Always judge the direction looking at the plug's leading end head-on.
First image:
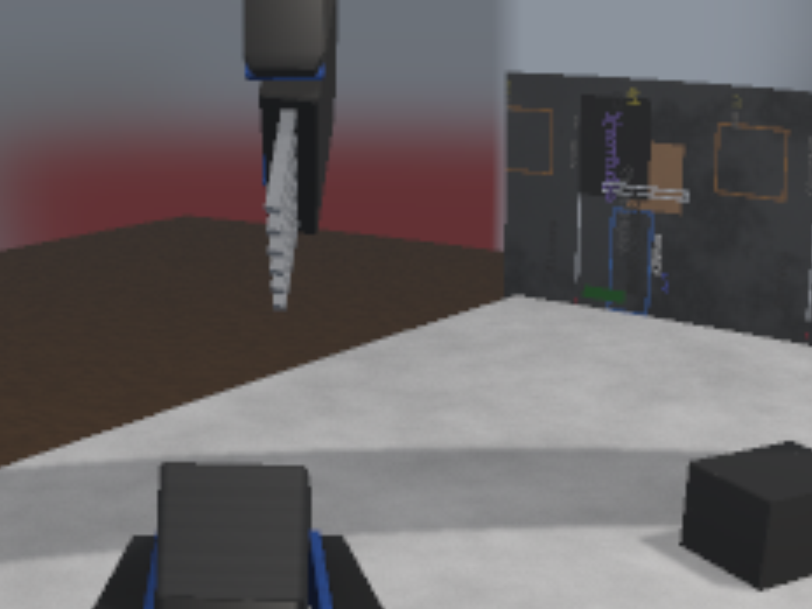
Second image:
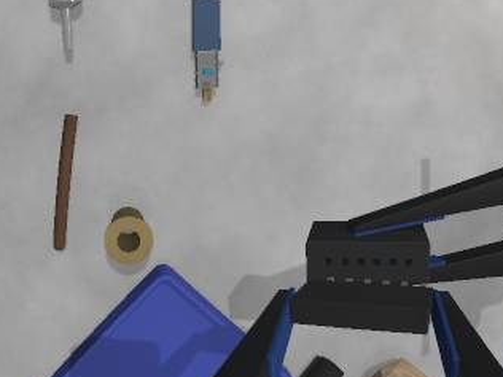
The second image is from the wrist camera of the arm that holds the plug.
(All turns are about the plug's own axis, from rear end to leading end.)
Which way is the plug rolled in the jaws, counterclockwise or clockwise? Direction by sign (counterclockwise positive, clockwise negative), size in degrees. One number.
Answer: 1
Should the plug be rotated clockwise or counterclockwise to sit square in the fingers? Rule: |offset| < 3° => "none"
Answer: none
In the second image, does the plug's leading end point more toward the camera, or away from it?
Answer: Away
